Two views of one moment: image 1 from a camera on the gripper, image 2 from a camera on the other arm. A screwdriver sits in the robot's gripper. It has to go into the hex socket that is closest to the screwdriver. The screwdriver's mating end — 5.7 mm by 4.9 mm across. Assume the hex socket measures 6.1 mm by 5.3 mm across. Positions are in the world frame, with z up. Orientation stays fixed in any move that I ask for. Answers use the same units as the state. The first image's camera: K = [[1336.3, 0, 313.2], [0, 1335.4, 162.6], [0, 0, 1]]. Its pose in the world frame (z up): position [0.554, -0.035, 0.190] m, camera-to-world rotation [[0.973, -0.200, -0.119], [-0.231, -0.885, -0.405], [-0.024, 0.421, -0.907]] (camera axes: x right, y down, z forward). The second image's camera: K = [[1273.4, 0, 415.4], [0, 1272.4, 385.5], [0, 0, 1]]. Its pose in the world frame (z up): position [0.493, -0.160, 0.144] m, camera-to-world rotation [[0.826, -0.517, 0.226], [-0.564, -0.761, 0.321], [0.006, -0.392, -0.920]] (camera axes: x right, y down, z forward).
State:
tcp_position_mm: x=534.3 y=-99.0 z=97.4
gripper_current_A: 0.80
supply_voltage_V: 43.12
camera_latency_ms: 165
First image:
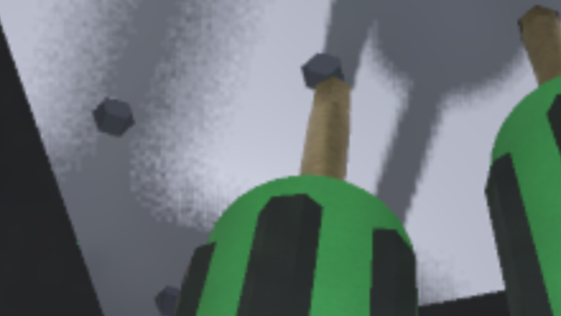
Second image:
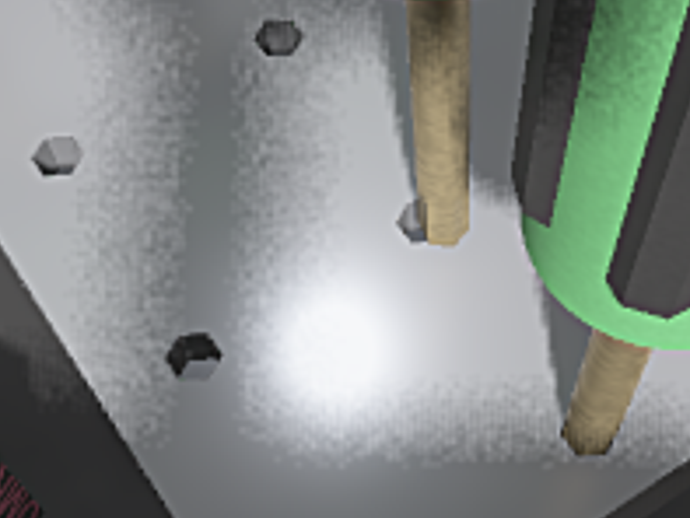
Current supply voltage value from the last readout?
43.12 V
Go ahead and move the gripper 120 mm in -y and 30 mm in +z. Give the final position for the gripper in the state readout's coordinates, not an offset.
x=534.3 y=-219.0 z=127.4
